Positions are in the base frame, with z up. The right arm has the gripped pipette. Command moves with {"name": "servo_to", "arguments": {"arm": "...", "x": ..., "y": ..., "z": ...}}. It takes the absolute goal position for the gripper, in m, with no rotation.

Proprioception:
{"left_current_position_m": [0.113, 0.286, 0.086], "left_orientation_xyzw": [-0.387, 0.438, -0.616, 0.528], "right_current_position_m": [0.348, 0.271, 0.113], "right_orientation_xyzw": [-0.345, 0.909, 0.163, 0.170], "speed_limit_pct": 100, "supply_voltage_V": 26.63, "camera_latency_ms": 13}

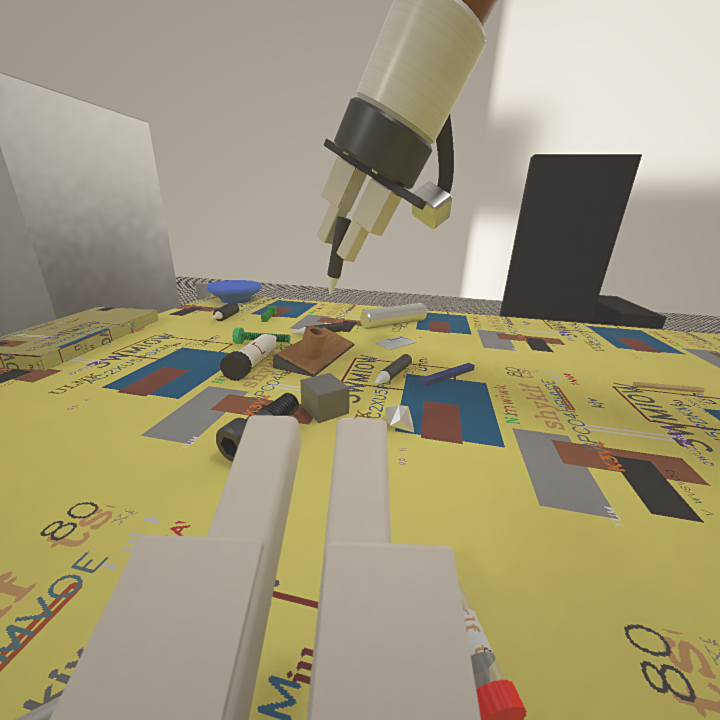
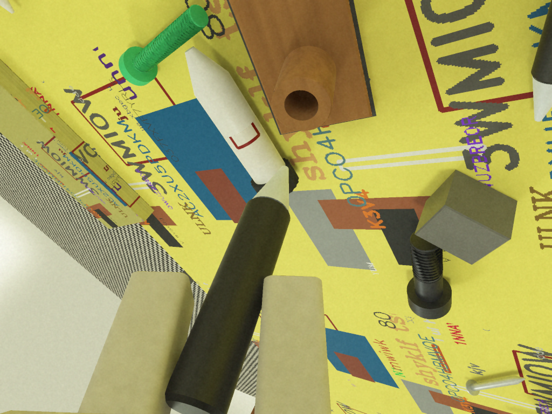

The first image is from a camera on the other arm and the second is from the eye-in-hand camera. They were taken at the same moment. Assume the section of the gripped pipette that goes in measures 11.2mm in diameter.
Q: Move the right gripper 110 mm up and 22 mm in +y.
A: {"name": "servo_to", "arguments": {"arm": "right", "x": 0.348, "y": 0.293, "z": 0.223}}
